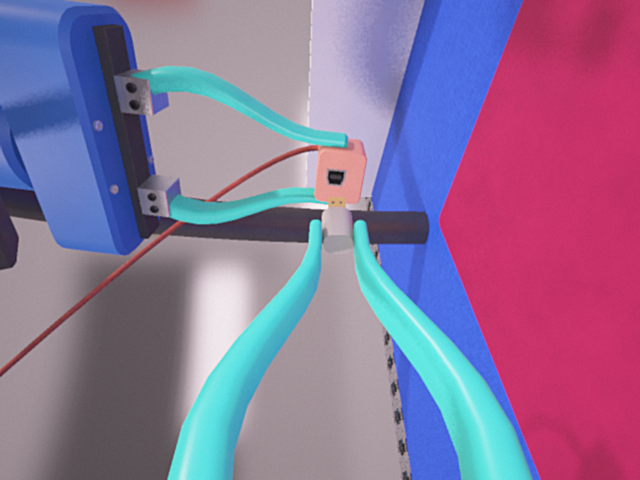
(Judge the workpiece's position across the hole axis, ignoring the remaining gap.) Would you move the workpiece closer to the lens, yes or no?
Yes
